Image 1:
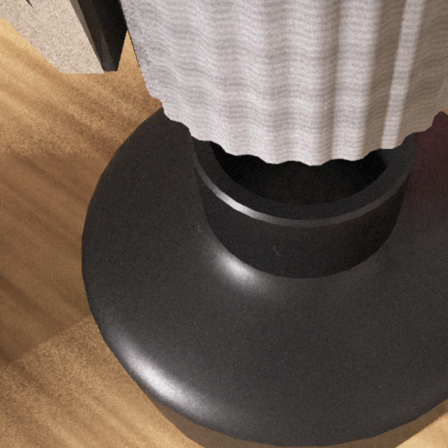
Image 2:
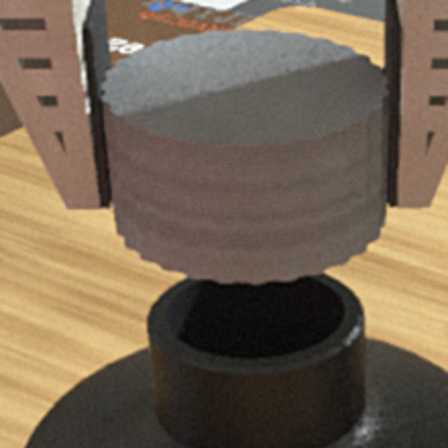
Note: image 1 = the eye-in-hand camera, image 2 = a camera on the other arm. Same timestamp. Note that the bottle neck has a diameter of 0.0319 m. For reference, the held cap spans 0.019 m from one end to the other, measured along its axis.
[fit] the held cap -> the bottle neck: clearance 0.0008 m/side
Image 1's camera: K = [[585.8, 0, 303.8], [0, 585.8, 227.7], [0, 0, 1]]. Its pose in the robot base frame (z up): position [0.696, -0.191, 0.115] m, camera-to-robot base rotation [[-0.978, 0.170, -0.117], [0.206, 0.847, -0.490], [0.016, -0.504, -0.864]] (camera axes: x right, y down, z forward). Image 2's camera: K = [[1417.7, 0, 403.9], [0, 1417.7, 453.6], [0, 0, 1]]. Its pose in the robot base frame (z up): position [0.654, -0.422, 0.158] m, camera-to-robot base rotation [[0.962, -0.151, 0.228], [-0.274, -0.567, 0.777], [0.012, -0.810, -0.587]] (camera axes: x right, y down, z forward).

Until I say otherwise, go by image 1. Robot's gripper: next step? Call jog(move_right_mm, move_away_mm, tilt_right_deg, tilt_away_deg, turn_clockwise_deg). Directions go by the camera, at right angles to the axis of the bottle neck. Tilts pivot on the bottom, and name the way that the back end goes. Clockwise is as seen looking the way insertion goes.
jog(0.2, 0.0, 1, -2, 0)
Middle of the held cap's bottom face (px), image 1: [304, 35]
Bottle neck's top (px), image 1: [303, 124]
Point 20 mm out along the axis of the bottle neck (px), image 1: [306, 3]
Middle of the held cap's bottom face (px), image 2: [251, 214]
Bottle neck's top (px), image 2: [256, 311]
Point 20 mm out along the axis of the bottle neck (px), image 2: [248, 185]
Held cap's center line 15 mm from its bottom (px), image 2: [247, 113]
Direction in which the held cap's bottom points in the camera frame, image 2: [-0.03, 0.79, 0.61]
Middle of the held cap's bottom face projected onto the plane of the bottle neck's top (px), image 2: [257, 311]
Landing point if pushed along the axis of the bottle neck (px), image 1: [302, 124]
